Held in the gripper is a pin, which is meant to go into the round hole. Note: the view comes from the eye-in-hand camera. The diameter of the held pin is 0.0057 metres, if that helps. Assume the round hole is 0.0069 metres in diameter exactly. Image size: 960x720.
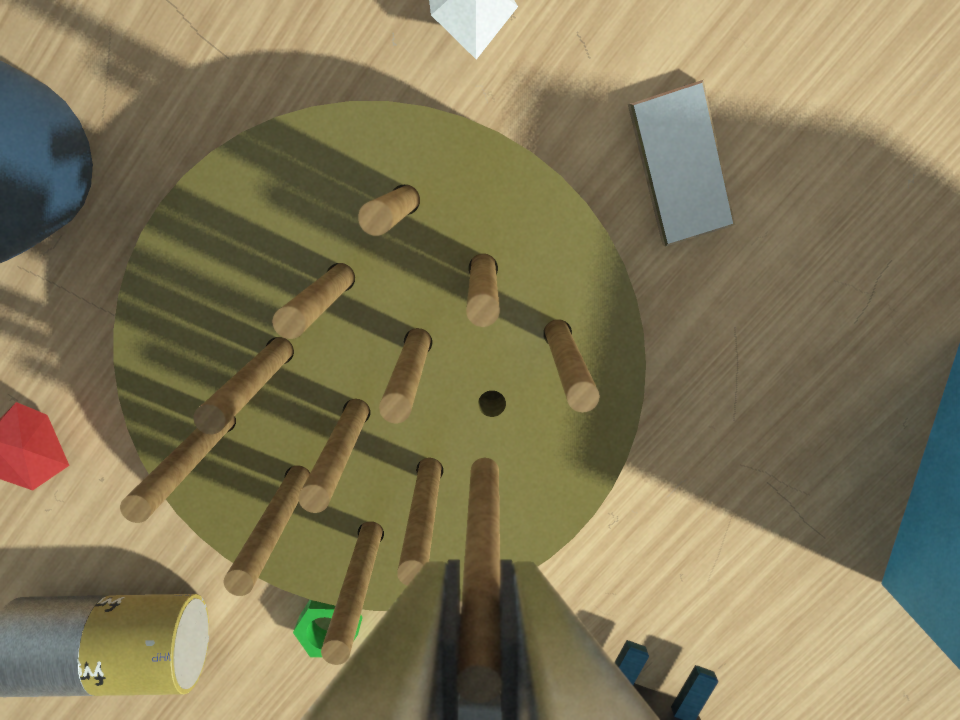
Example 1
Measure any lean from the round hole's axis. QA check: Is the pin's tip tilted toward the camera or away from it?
The tip is tilted 2° toward the camera.
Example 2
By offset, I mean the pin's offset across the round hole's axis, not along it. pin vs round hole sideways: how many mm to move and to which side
2 mm, right
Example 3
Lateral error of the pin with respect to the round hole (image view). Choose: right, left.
Left
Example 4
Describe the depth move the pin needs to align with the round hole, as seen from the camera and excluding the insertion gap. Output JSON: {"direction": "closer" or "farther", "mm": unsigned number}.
{"direction": "closer", "mm": 2}
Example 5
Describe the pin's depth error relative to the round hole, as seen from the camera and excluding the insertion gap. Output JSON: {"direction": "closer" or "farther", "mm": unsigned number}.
{"direction": "farther", "mm": 2}
